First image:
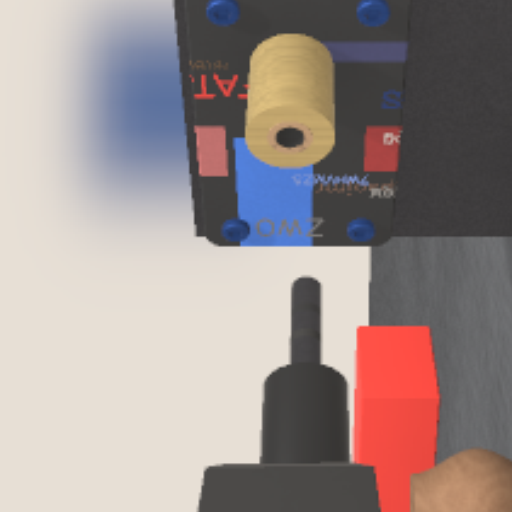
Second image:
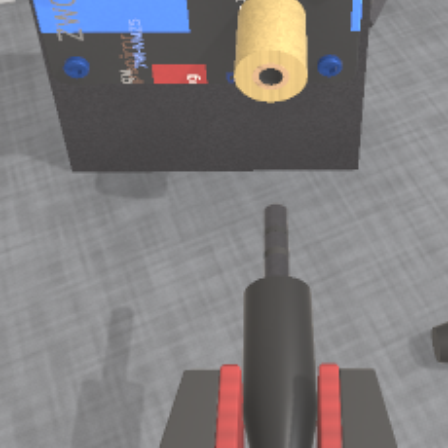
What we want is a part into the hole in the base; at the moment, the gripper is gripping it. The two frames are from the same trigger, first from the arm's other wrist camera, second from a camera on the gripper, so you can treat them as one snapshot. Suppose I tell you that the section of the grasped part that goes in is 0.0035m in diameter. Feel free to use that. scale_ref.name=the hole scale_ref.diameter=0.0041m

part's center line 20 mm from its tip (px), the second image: (278, 336)

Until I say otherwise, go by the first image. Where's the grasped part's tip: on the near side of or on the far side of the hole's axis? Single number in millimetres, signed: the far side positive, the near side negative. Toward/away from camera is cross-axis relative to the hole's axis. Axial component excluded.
-1.0
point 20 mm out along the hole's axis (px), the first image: (287, 254)
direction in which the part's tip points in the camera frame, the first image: [-0.01, -0.60, 0.80]
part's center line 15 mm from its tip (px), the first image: (305, 395)
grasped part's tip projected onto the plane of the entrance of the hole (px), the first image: (307, 132)
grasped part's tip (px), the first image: (306, 282)
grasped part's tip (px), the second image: (275, 208)
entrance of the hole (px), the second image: (270, 76)
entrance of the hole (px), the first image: (290, 137)
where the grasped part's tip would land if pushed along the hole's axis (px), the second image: (276, 86)

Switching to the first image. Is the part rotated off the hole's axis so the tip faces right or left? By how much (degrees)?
0 degrees

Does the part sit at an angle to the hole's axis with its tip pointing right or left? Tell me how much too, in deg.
0 degrees
